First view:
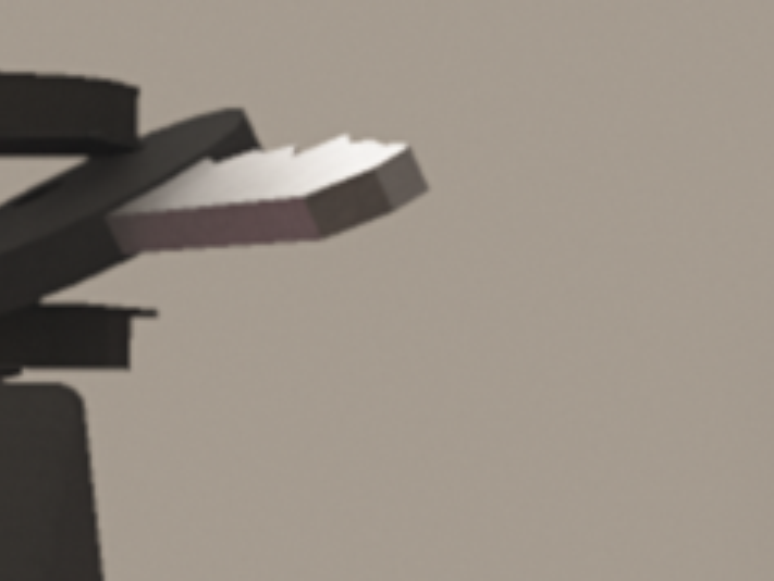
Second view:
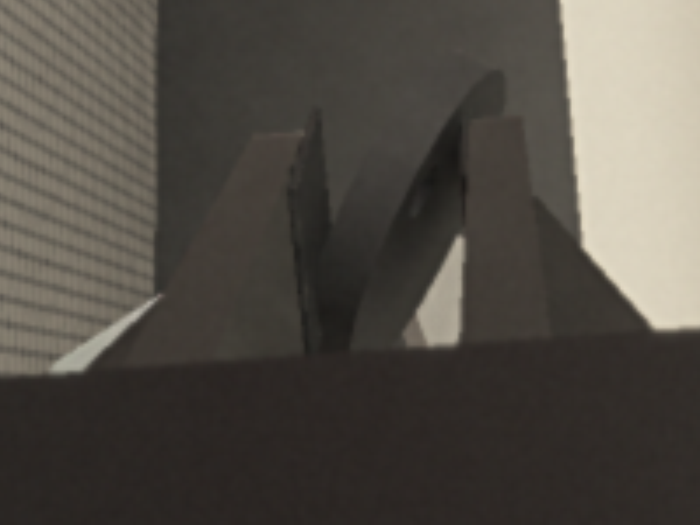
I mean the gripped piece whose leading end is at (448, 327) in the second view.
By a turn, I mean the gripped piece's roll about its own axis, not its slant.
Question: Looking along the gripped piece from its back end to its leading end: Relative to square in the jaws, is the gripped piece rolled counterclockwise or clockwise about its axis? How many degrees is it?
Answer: clockwise, 30.9°
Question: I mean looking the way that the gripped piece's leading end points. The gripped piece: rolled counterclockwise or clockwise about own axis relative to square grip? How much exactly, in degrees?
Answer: clockwise, 30.9°
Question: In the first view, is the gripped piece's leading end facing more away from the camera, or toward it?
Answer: toward
